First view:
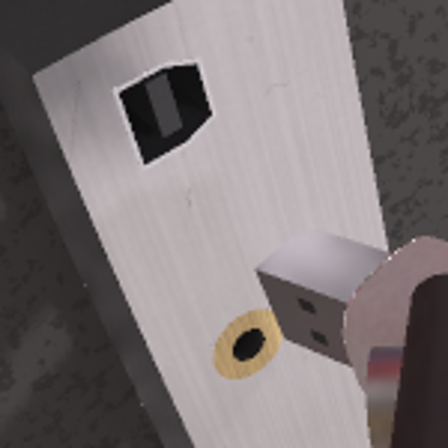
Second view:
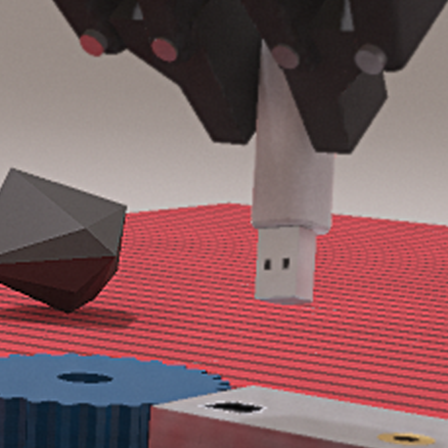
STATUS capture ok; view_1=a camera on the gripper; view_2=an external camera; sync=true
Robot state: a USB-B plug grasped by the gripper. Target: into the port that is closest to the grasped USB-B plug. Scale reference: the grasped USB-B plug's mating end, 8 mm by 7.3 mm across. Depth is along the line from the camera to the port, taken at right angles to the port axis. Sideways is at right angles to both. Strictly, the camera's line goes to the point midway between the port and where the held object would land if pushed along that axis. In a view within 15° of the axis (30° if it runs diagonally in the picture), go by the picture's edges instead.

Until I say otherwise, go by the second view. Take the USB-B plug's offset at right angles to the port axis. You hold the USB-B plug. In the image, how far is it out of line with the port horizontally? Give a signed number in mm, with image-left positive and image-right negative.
-7.3 mm
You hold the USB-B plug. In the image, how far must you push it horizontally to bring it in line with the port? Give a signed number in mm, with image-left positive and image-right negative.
+7.3 mm
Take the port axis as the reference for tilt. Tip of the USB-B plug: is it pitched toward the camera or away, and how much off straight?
Toward, 16°
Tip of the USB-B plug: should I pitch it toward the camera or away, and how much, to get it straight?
Away, 16°
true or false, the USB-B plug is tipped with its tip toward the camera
true
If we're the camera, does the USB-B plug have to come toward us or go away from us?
away from us
